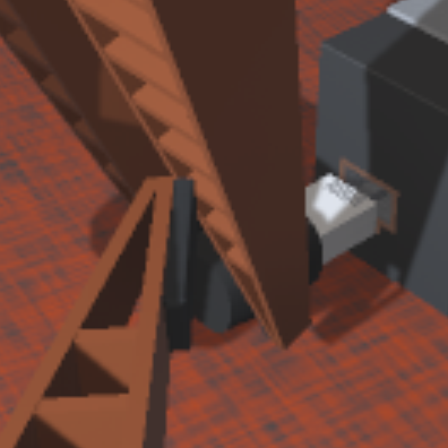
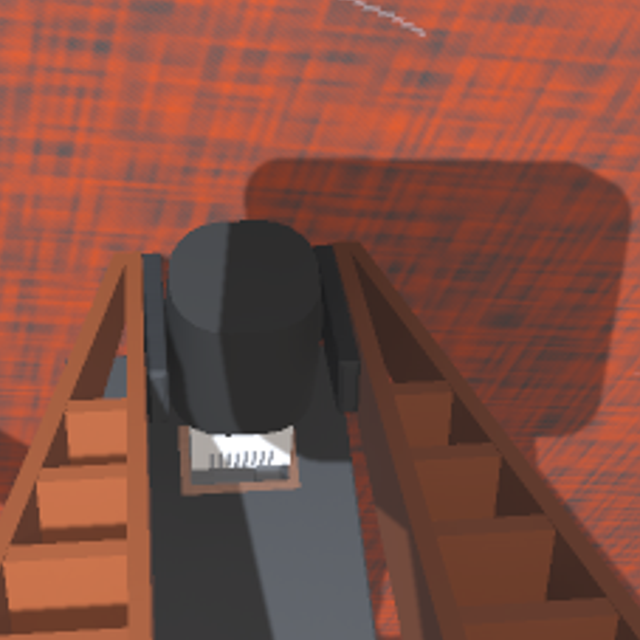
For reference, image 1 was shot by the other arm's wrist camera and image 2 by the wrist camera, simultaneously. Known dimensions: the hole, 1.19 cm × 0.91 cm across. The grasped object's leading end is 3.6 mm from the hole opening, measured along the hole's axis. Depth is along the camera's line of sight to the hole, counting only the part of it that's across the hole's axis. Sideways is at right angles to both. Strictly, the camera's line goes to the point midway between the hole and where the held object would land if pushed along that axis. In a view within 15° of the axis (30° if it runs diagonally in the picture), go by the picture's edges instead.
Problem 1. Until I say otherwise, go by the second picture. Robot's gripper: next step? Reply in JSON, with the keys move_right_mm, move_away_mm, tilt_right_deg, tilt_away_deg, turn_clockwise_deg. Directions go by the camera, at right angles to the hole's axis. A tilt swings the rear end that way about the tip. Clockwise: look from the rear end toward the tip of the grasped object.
{"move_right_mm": 0.0, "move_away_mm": 0.0, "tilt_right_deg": 0, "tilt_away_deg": 0, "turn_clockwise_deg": 0}
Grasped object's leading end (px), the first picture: [353, 203]
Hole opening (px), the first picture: [367, 195]
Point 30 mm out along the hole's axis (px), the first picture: [241, 266]
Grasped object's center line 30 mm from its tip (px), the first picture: [224, 276]
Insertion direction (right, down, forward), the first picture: [0.69, -0.35, 0.63]
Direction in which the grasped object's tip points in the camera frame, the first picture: [0.69, -0.35, 0.63]
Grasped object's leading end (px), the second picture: [238, 442]
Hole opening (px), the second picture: [238, 456]
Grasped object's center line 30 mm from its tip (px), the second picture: [243, 304]
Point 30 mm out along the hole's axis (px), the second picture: [243, 323]
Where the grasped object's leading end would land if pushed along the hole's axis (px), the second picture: [238, 456]
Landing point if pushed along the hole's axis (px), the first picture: [367, 195]
